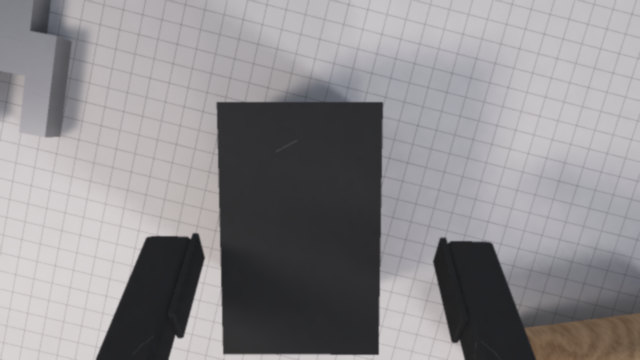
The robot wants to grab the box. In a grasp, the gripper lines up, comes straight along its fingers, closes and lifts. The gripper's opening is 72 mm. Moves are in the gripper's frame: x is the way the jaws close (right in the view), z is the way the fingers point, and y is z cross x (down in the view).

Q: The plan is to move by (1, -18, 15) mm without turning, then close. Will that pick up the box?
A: Yes.

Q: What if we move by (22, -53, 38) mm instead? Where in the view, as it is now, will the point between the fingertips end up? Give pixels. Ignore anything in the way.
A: (396, 30)

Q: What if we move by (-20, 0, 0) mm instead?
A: (255, 245)

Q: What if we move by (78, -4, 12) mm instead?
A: (561, 214)

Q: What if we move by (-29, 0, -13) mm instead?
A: (215, 280)

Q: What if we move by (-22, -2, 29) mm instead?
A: (258, 178)

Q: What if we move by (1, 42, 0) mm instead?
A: (320, 320)

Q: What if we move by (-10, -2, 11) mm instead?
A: (287, 217)
